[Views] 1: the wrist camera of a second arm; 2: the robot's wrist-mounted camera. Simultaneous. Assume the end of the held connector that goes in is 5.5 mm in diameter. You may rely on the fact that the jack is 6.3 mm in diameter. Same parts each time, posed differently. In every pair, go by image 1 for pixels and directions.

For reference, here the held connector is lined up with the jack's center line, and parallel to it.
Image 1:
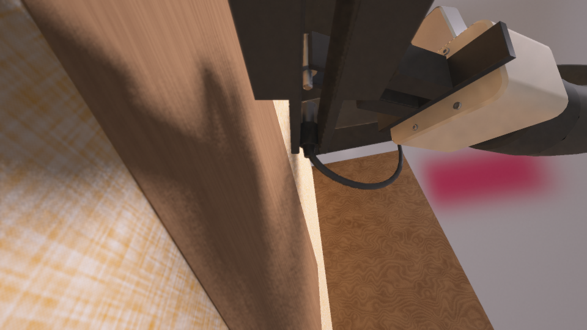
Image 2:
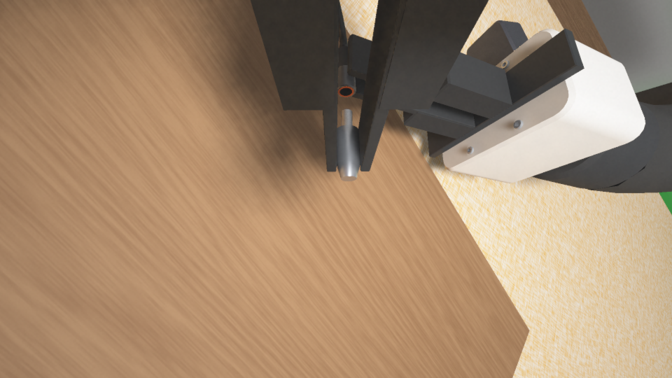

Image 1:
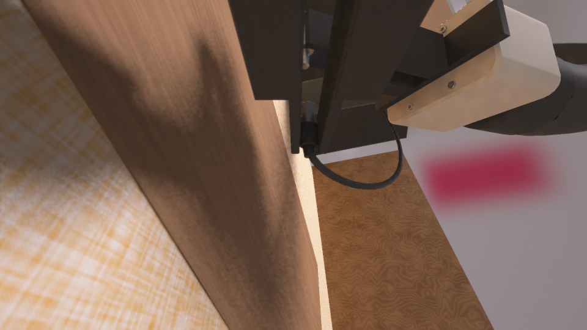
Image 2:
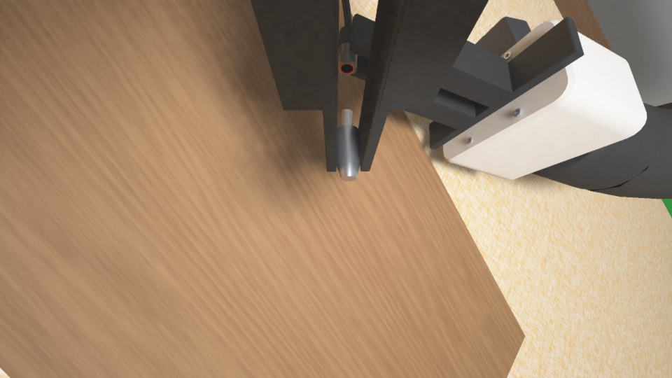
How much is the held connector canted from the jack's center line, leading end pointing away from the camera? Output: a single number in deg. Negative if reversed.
4
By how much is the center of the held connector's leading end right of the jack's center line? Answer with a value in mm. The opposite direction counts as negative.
-1.6
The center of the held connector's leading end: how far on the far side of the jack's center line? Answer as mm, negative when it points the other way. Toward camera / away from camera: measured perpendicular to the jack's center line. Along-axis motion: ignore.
-1.4
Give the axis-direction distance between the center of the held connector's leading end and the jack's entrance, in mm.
24.1 mm

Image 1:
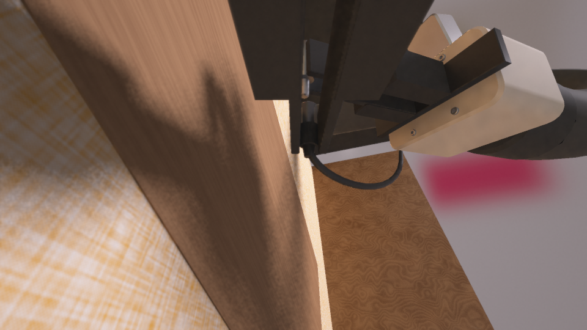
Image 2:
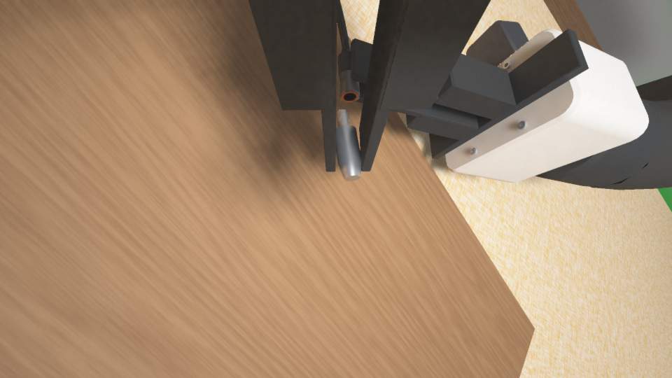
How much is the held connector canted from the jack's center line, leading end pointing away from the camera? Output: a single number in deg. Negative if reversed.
4
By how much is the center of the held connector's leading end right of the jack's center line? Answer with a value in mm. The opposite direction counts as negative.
-2.1
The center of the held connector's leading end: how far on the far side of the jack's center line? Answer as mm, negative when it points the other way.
3.8
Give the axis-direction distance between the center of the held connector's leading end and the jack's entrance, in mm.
7.8 mm

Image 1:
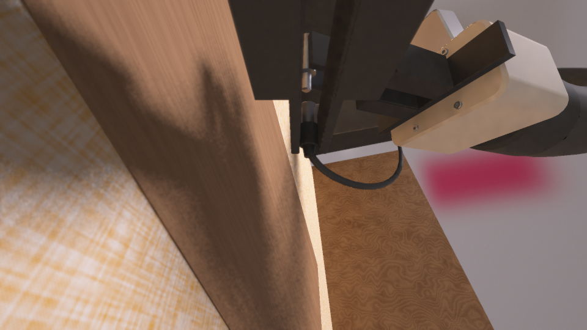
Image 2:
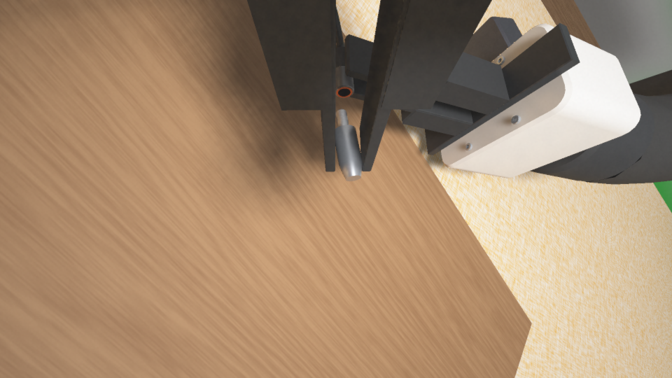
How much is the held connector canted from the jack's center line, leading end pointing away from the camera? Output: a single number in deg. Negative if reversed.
6
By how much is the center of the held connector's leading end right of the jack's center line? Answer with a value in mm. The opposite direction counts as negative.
-0.9
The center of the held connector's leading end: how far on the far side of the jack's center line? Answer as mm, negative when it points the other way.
2.3
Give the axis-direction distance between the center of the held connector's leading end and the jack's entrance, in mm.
10.8 mm

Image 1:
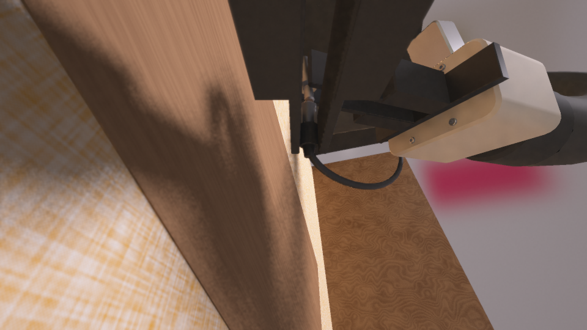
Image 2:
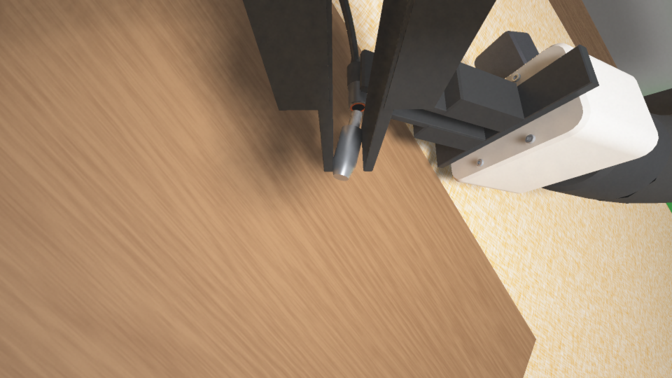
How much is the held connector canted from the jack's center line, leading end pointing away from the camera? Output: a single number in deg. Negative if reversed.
-14
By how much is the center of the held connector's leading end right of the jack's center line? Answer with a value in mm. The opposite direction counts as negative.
1.0
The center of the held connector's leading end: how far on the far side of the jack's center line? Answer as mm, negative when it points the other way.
1.2
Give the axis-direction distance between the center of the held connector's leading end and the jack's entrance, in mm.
3.5 mm
